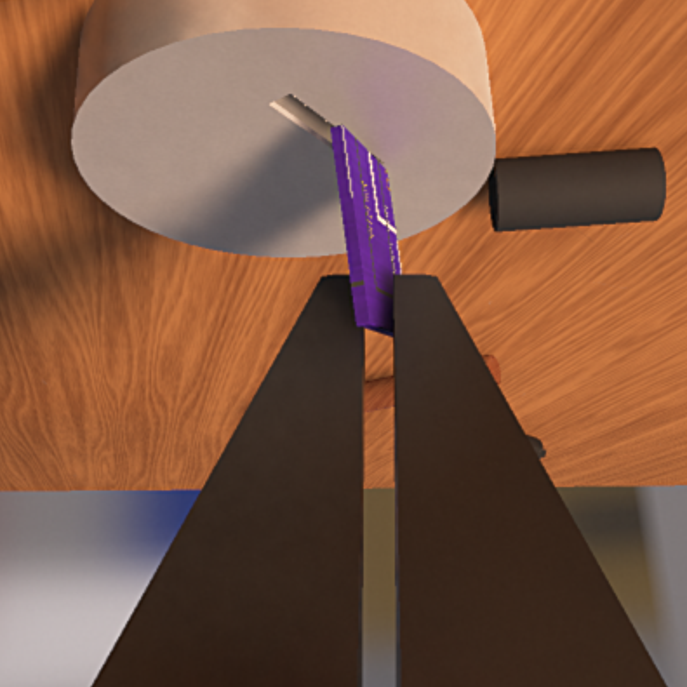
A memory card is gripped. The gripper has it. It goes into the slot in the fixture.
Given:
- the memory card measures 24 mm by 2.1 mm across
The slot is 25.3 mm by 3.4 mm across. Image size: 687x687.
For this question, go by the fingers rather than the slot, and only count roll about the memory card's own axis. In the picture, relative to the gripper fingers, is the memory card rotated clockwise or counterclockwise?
It's rotated counterclockwise.
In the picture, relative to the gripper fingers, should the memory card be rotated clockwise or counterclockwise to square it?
It should be rotated clockwise.
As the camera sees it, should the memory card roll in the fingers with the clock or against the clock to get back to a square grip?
with the clock
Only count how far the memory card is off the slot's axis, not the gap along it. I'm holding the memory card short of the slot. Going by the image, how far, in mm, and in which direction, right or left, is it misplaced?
5.1 mm, right
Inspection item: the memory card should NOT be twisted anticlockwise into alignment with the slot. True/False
False
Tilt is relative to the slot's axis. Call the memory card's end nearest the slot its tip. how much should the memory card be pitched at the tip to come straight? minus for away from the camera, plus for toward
-10.9°
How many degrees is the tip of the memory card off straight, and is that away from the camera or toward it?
10.9°, toward the camera
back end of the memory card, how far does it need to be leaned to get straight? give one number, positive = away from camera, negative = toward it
-10.9°
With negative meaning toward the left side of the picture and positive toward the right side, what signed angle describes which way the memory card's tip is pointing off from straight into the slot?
-4.9°
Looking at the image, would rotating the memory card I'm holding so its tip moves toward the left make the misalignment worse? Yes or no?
Yes
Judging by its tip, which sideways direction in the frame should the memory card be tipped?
Right
